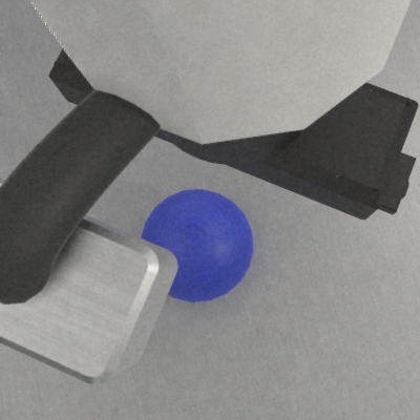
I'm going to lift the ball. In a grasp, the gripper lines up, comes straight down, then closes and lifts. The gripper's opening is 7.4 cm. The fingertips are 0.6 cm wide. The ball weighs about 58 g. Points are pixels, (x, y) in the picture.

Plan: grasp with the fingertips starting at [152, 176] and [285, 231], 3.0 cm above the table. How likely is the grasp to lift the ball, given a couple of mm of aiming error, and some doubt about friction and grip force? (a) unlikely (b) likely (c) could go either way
a
